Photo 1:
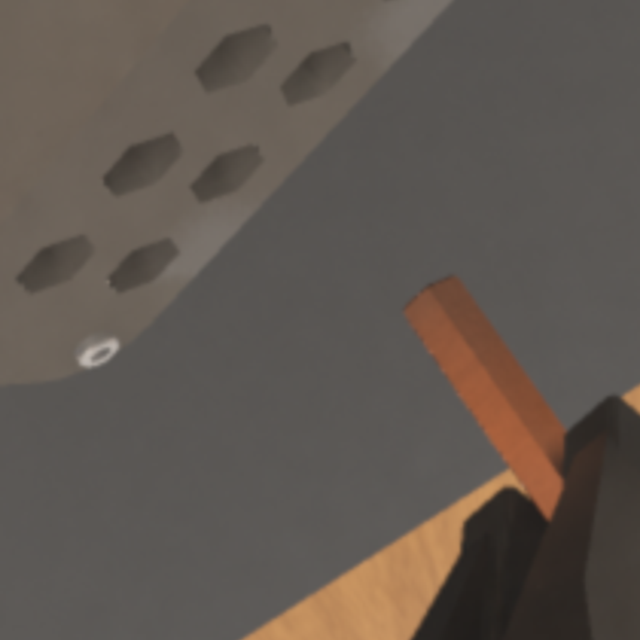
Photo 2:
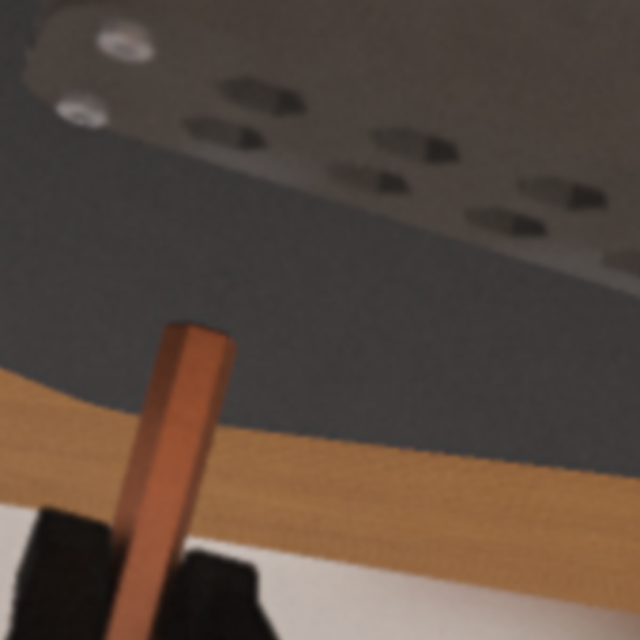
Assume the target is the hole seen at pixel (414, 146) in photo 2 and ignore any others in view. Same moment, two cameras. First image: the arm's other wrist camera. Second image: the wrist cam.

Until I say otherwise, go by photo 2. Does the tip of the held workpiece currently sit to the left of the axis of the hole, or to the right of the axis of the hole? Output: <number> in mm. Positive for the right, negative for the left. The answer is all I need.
-13.3

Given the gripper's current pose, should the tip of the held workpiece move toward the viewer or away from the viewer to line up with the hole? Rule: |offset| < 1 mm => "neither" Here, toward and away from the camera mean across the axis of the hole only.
toward

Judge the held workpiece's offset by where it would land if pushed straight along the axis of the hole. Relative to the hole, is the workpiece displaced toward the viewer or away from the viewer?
Away from the viewer

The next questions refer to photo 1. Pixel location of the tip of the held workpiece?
(430, 295)

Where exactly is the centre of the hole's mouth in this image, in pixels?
(143, 165)

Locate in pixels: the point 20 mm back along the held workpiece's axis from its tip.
(543, 457)

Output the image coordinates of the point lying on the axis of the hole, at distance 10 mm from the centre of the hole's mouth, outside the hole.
(211, 264)

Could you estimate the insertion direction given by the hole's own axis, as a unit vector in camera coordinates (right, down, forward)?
[-0.57, -0.81, 0.16]

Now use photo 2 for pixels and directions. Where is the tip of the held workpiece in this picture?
(202, 331)

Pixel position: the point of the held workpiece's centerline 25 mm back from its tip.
(135, 585)

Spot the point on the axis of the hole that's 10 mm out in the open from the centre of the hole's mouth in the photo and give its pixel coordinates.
(380, 277)

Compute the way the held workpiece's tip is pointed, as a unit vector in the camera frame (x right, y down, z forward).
[0.26, -0.97, 0.00]

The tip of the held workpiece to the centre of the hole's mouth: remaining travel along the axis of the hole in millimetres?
9.7 mm

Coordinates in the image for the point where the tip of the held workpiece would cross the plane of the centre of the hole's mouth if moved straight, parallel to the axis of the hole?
(227, 232)

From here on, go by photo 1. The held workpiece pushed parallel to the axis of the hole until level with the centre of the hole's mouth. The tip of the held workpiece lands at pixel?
(375, 219)
